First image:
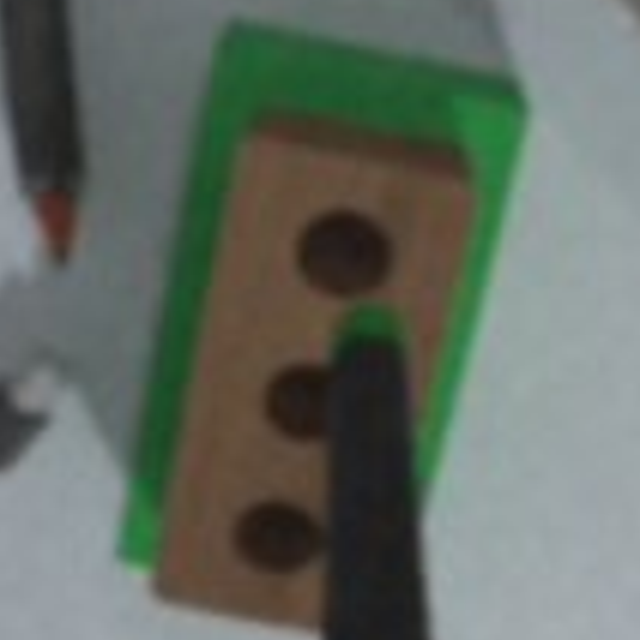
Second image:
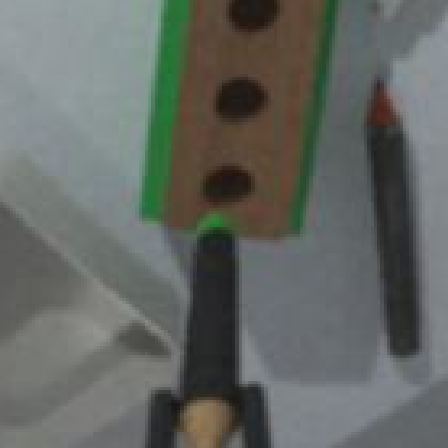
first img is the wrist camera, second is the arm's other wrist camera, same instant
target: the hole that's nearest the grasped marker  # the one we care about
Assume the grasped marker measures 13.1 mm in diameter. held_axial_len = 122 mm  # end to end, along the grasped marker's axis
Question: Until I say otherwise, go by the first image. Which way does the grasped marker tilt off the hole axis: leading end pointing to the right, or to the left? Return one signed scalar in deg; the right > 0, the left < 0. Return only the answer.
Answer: -1
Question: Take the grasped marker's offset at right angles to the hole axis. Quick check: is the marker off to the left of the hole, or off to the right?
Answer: It's off to the right.
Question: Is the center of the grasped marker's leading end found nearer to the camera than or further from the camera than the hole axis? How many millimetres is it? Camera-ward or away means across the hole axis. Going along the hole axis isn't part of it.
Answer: further, 0.5 mm
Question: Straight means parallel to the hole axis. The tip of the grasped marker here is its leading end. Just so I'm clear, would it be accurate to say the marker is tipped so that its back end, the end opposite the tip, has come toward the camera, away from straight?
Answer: No
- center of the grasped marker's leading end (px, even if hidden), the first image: (367, 333)
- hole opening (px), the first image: (344, 254)
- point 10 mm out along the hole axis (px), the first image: (342, 272)
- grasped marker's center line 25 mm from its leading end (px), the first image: (369, 403)
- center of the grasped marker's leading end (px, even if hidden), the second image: (216, 231)
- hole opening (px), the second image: (229, 188)
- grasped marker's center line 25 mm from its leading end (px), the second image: (215, 263)
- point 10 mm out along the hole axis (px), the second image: (229, 199)
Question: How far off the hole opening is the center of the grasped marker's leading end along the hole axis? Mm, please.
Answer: Unclear from this far: probably 15 to 44 mm. A closer look would settle it.
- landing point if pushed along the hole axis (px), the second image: (215, 188)
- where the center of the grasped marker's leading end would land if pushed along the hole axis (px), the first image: (369, 258)
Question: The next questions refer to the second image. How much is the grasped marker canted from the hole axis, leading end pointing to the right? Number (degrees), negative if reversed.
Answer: 1
